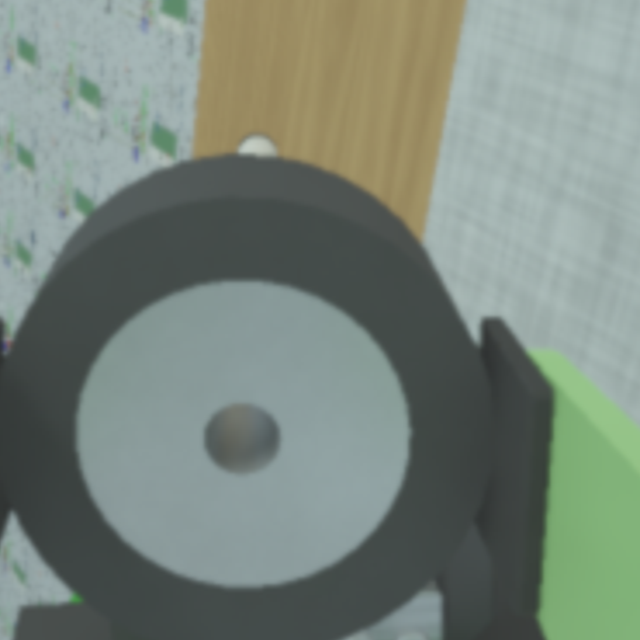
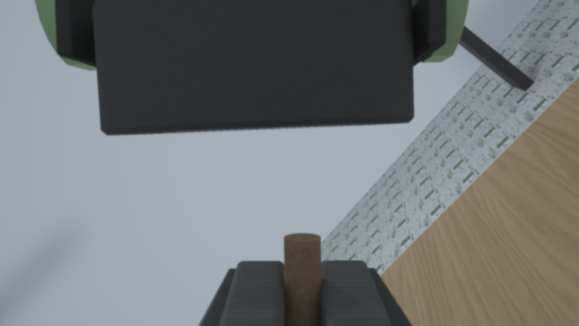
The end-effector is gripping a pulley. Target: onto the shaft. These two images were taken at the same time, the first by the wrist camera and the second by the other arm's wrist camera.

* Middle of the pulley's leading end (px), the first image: (242, 358)
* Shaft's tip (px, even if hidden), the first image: (291, 345)
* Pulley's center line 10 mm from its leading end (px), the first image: (242, 402)
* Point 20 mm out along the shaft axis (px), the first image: (305, 422)
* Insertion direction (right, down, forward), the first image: [0.00, -0.19, 0.98]
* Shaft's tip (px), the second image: (302, 237)
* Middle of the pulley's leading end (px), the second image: (260, 129)
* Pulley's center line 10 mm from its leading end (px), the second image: (257, 66)
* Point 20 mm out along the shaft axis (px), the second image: (301, 101)
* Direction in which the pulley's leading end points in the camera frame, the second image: [0.04, 1.00, 0.06]
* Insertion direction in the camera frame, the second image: [0.01, 1.00, 0.06]
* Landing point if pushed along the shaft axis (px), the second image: (262, 228)
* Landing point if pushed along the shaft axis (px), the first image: (239, 303)

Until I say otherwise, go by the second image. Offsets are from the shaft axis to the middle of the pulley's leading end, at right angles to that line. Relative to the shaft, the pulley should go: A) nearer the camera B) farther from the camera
A

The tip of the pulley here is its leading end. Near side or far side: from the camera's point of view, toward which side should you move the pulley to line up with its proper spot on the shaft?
Near side

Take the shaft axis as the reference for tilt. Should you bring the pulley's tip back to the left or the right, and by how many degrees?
The left, 2°

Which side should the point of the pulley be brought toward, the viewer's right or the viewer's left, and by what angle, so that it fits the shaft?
The viewer's left, 2°

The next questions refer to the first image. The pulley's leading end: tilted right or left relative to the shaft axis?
Right

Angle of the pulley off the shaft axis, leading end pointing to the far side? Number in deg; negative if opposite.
0
